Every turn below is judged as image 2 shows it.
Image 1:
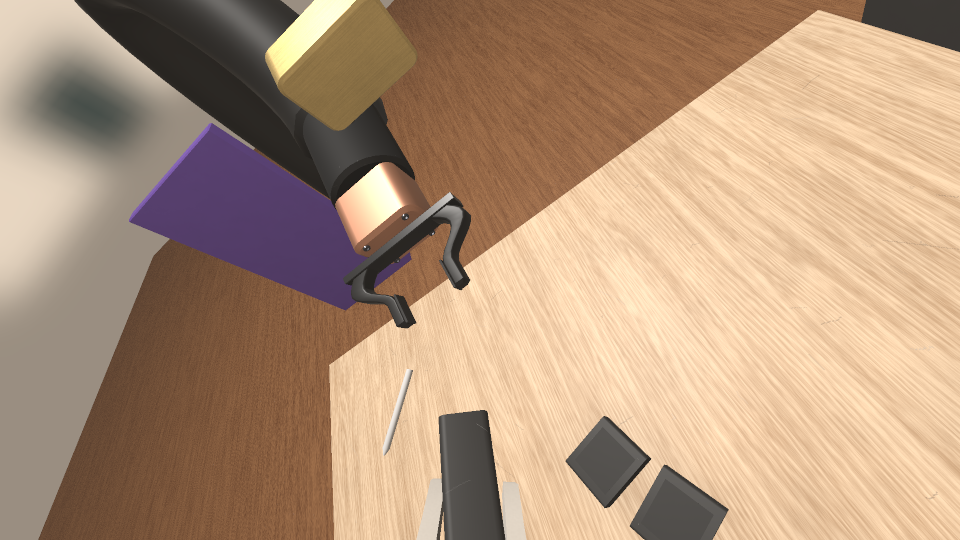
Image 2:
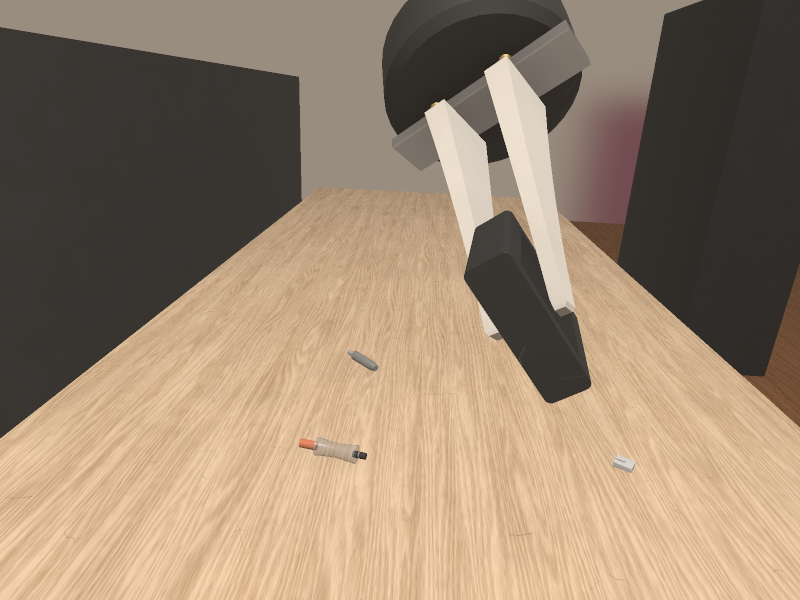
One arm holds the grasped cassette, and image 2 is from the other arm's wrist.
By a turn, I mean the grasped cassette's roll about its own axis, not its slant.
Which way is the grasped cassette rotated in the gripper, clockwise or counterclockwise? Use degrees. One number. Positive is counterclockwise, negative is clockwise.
0
